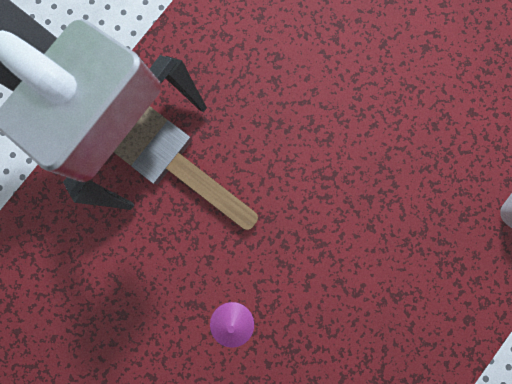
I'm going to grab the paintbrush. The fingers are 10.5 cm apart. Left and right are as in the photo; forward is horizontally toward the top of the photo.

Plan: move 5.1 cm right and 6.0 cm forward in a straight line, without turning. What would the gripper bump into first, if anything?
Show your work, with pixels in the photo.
Path of the gripper's tip: [167, 157] to [223, 93]
Height above the table: 1.0 cm to 1.0 cm
After 2.7 cm, a finger hits the paintbrush at [153, 182].
Answer: The paintbrush
